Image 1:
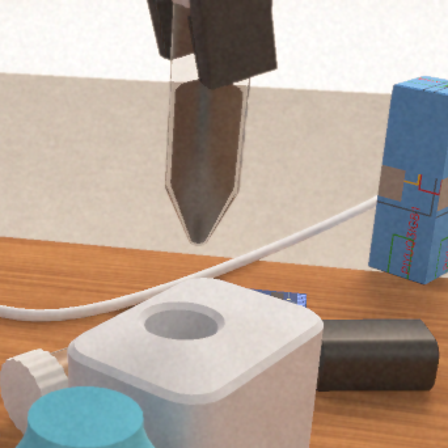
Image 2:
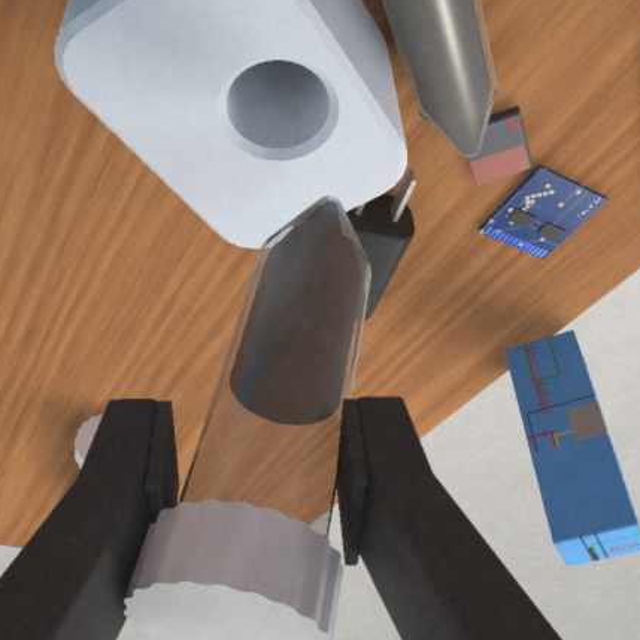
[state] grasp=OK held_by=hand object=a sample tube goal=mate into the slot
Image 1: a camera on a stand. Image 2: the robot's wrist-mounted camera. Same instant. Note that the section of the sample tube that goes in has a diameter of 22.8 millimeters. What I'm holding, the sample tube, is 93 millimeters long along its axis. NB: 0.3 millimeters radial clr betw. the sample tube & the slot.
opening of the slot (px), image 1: [181, 320]
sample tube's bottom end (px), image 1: [198, 241]
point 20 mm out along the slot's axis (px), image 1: [184, 261]
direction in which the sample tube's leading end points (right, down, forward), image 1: [0.02, 0.78, 0.63]
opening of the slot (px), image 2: [278, 112]
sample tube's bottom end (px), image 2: [329, 206]
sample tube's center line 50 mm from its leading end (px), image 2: [286, 385]
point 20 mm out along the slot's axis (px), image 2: [280, 170]
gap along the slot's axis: 22 mm
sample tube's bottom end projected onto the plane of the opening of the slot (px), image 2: [323, 142]
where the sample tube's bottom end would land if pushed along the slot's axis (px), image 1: [194, 303]

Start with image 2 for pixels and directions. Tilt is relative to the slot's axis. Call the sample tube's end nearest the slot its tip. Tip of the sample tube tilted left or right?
Right

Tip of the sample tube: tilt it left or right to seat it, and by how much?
Left by 12°

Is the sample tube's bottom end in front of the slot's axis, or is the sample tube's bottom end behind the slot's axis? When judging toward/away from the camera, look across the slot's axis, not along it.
behind

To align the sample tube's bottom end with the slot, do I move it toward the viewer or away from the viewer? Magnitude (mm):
toward, 9 mm

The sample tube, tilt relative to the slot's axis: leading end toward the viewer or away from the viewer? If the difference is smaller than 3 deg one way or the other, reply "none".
away

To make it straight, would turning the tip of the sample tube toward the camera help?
Yes
